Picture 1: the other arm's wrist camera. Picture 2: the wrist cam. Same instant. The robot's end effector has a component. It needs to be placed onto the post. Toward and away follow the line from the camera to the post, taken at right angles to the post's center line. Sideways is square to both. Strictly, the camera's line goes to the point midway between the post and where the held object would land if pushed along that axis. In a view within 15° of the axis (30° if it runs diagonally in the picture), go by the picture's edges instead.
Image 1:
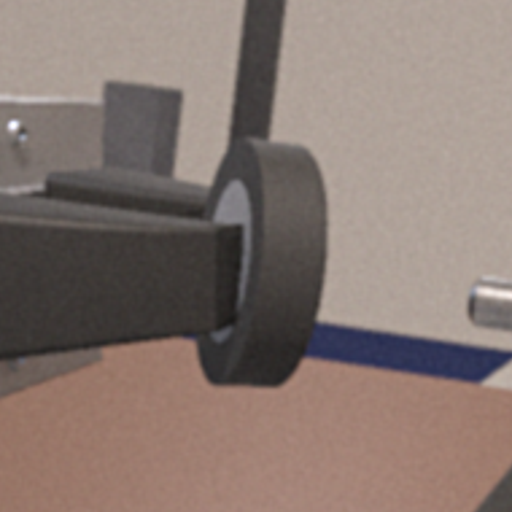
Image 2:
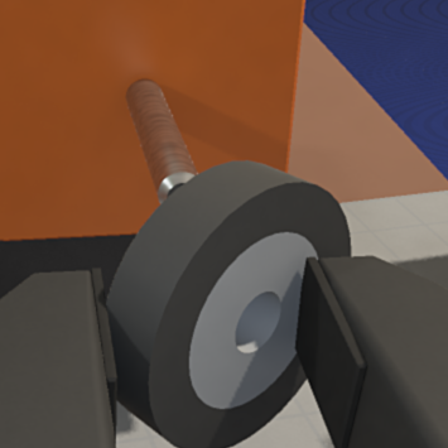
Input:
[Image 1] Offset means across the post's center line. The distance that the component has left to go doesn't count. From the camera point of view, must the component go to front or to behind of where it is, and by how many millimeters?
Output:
To front, 2 mm
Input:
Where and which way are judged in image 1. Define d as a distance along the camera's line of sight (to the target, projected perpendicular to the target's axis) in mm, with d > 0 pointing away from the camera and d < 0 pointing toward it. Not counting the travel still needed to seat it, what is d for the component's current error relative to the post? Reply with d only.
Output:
2
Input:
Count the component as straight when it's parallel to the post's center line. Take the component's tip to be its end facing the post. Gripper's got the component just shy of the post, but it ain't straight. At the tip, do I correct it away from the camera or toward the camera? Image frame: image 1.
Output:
Toward
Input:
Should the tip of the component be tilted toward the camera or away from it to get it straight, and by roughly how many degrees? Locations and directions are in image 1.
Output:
Toward the camera, 34°
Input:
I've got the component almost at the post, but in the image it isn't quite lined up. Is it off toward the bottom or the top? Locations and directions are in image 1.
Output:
top
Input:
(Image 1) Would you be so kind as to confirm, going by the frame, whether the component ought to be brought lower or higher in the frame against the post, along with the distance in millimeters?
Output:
Lower, 1 mm
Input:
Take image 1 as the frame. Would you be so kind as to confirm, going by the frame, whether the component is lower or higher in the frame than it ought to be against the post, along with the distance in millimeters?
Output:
Higher, 1 mm
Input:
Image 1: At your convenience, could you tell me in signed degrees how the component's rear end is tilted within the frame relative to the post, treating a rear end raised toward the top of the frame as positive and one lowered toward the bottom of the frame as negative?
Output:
-3°
